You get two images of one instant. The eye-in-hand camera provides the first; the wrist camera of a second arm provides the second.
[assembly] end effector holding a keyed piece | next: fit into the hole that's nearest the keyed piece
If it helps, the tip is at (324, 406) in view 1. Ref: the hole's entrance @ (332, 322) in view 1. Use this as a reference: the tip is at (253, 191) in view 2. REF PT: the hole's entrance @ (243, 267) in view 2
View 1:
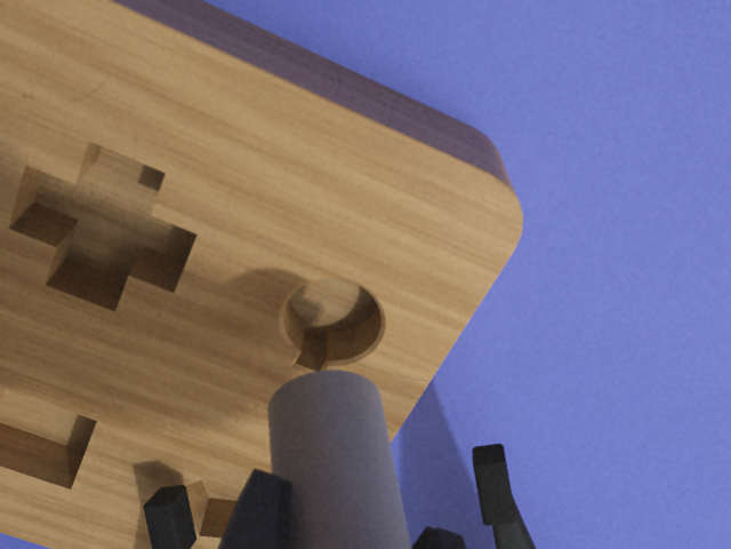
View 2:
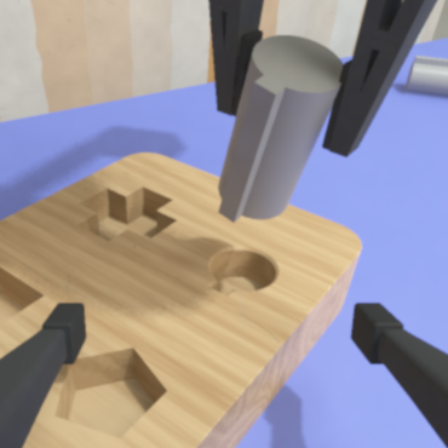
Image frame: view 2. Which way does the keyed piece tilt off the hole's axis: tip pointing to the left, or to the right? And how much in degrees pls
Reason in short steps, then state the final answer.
Tip at (253, 191)
30 mm back along its center line: (285, 100)
If it were straight, that would be at (268, 82)
The difference has a component of 19.0 px to the right
At about 4.28 px/mm, that's 19.0 / 4.28 = 4.4 mm
Its tail end leans asin(4.4 / 30) = 8° that way, so its tip points to the left
Final answer: left, 8°
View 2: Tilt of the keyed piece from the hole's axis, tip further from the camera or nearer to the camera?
further
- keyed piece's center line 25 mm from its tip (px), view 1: (342, 537)
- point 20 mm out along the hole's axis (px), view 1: (326, 381)
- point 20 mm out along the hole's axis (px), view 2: (250, 214)
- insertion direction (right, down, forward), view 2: [-0.03, 0.75, 0.66]
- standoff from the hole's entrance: 27.4 mm
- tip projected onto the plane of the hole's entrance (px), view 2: (243, 267)
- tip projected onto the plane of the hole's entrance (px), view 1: (332, 322)
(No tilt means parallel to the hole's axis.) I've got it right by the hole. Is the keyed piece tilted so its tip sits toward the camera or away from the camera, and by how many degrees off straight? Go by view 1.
Tip toward the camera, 13°
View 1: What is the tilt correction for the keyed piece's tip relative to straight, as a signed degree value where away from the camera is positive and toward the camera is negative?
+13°
